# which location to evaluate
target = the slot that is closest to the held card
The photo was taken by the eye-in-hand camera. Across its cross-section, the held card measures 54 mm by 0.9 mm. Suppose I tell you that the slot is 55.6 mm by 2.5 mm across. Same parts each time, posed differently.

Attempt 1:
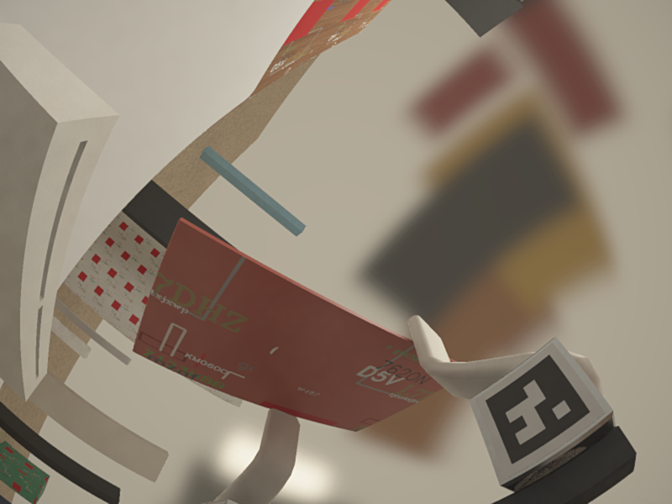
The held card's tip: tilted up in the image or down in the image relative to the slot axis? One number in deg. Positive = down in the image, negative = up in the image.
9
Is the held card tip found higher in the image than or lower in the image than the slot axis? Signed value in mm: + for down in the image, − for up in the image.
-3.3
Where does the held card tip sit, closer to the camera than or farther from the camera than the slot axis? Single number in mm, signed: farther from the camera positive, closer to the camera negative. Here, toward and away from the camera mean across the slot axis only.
-4.1
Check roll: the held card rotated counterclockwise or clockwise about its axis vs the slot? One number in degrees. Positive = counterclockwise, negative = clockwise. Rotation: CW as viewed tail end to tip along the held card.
9
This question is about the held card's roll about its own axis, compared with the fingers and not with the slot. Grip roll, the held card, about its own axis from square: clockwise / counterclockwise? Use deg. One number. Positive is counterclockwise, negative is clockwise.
8
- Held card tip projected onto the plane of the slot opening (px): (56, 220)

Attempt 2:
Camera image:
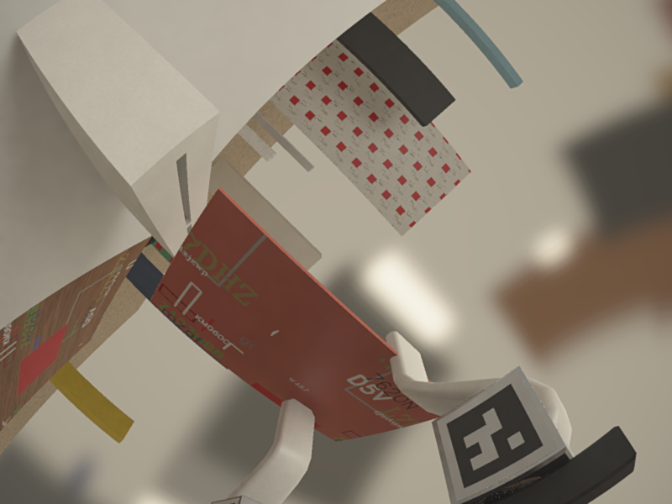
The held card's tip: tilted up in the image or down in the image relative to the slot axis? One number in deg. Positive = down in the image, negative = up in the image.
0
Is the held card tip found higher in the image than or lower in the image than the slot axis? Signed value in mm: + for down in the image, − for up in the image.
12.5
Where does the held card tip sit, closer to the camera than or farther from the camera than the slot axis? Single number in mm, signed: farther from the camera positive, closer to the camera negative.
-0.8
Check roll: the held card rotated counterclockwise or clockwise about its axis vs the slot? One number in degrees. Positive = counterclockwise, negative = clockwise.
-34
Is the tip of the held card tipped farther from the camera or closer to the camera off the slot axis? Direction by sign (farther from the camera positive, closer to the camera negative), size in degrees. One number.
1
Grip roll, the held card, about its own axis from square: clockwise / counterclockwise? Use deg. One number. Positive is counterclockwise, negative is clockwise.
16
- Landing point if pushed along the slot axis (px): (152, 234)

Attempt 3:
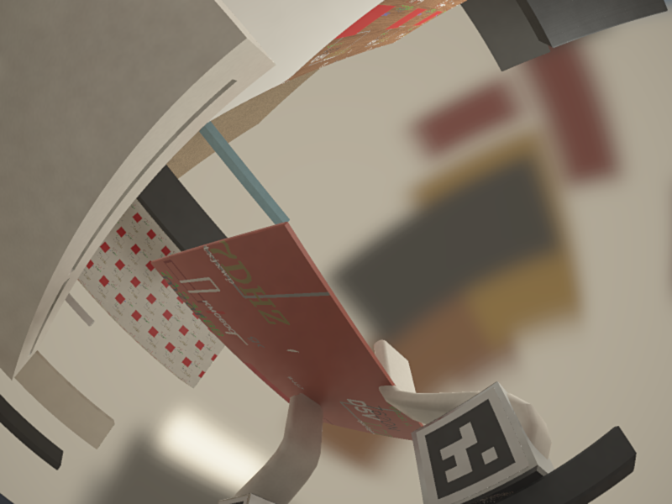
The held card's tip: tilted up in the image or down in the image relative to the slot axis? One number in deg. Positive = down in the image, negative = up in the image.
-4
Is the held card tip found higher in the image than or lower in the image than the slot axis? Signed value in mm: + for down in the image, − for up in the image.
-3.6
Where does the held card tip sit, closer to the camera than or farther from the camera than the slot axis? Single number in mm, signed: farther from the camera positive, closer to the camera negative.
7.0
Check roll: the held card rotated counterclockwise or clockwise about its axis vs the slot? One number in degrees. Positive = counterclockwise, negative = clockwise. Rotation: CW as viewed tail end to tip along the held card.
30
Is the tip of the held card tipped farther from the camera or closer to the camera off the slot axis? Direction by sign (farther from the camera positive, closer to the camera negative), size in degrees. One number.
-9
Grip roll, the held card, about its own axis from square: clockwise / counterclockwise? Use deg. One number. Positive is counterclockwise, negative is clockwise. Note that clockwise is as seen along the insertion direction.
31
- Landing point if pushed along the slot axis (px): (143, 187)

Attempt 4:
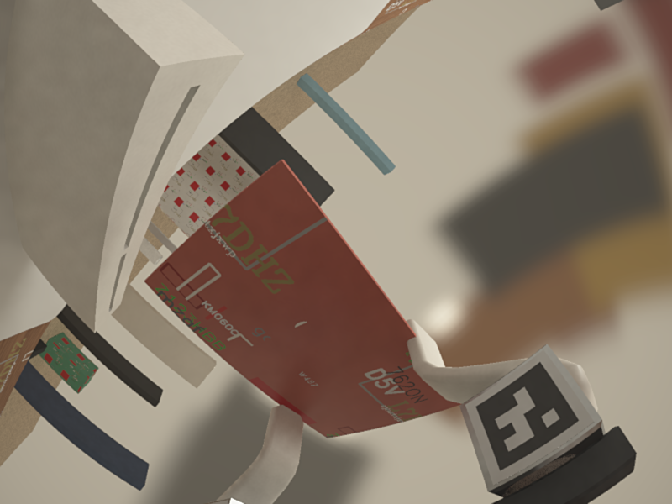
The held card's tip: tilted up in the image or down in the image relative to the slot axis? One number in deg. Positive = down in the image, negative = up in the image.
-5
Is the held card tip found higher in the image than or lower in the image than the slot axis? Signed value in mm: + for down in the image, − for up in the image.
-1.1
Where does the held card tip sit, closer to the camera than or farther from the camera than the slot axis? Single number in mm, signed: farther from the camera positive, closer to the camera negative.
3.2
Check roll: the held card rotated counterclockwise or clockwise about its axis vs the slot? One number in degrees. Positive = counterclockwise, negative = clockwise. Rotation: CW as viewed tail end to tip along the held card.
-11
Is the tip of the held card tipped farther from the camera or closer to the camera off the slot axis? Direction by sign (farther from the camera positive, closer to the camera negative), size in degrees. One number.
-7
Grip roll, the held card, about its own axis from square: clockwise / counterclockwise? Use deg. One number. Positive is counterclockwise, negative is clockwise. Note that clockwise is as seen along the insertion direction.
10
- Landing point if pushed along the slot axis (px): (152, 189)

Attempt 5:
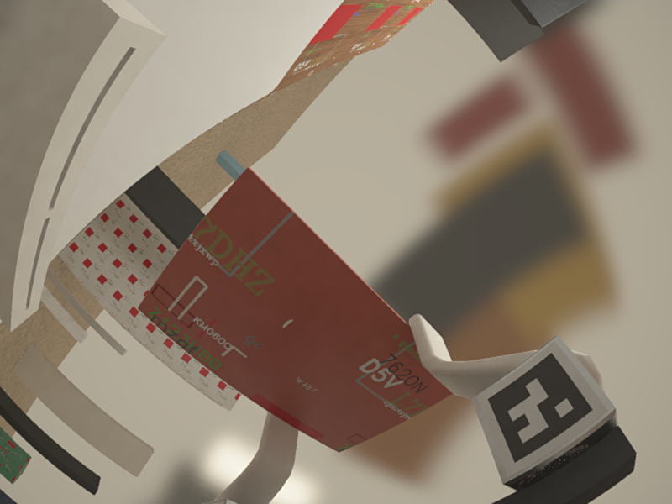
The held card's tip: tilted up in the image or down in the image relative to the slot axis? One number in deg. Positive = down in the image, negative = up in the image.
0
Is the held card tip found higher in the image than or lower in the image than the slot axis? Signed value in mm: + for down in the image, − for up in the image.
0.0
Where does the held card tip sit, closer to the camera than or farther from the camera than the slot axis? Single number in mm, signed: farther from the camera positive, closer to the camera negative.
0.0
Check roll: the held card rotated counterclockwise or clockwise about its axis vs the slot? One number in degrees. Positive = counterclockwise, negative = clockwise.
0
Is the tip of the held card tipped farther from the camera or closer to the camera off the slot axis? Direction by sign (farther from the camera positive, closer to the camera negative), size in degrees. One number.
0
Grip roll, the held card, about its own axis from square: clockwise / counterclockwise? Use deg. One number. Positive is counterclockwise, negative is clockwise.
0
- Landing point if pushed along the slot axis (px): (79, 137)

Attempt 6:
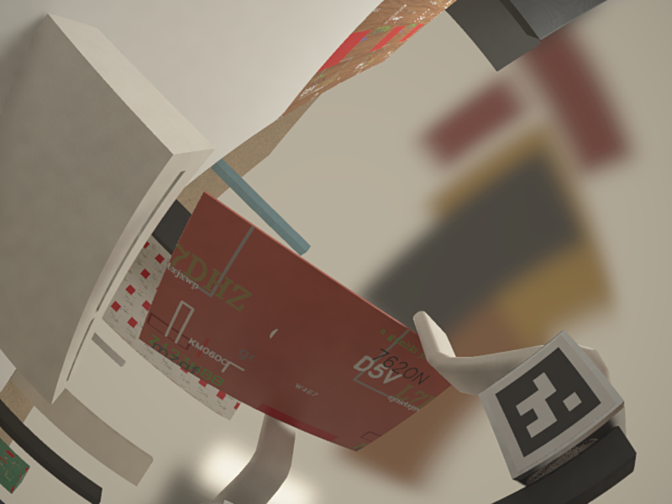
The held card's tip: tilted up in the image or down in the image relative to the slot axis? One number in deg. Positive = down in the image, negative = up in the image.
8
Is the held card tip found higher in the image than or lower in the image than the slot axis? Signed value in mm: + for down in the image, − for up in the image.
-2.4
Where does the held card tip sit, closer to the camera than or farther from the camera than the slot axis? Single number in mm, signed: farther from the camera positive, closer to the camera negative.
2.4
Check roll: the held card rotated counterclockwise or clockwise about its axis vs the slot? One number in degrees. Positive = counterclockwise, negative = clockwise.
1
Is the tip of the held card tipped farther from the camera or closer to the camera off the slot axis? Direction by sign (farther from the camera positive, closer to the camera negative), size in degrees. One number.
6
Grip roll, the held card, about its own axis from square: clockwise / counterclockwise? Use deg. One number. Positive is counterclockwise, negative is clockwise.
0
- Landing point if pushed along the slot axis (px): (134, 249)

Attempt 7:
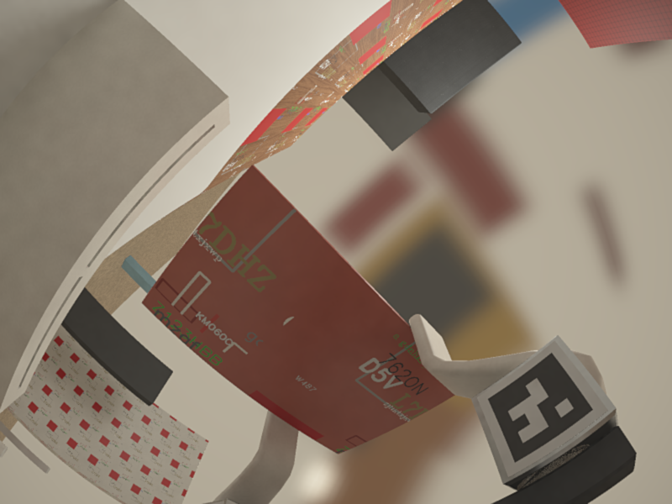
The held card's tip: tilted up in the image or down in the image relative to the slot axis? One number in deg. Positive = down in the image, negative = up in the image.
-1
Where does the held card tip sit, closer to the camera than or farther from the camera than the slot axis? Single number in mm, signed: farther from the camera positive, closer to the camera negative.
-7.3
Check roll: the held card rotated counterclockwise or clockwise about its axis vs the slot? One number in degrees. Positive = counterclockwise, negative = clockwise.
27
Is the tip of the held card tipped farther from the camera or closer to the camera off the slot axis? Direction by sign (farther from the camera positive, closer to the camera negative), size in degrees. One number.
1
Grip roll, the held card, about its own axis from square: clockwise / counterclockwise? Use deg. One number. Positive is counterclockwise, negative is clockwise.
0
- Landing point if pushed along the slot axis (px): (135, 192)

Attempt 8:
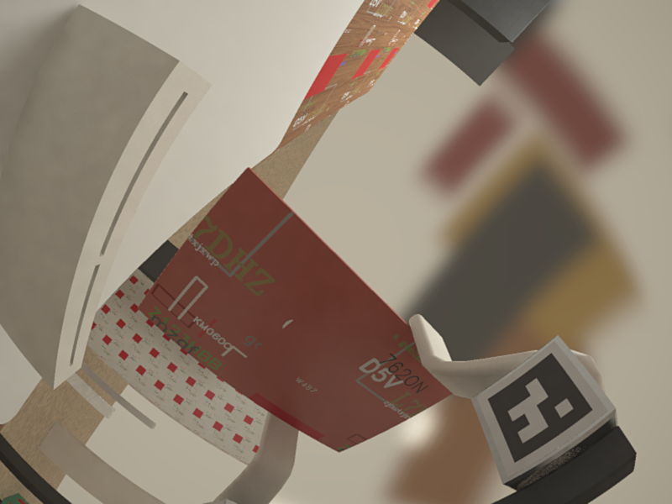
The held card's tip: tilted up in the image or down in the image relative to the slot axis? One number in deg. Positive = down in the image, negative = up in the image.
-5
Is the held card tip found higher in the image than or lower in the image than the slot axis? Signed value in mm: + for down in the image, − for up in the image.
5.8
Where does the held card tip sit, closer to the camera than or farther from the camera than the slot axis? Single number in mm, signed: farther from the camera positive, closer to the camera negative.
-4.4
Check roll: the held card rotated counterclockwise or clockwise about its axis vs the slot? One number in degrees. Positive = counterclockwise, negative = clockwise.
8
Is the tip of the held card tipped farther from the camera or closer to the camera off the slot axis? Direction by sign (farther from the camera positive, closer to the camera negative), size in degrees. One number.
-10
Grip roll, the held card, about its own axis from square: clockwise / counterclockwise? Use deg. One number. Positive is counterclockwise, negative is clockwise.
0
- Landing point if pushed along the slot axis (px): (115, 190)
